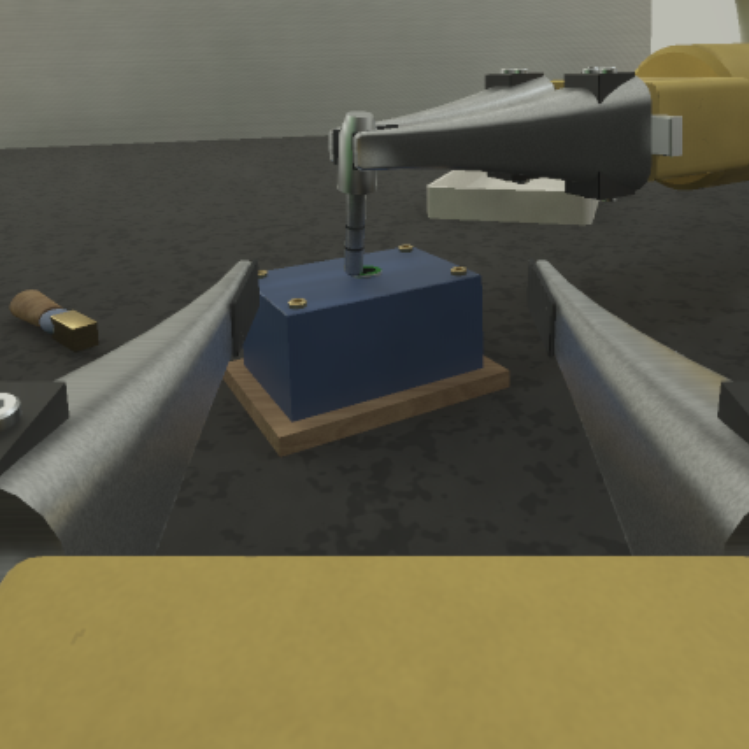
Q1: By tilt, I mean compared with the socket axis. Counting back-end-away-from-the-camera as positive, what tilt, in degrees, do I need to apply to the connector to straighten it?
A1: 9 degrees

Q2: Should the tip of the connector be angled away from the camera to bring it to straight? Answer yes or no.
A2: no

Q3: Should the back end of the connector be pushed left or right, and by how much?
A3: Left, 4°

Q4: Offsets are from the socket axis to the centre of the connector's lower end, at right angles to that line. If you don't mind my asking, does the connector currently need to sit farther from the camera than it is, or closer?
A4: farther

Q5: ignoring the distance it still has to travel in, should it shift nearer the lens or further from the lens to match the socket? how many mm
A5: further from the lens, 3.8 mm

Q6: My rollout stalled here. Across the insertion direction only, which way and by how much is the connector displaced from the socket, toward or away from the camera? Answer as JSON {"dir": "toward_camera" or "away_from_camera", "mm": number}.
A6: {"dir": "toward_camera", "mm": 3.8}

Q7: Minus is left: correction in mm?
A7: 4.3 mm

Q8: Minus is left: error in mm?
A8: -4.3 mm

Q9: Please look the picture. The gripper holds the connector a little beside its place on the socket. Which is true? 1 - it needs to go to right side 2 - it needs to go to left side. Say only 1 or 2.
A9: 1
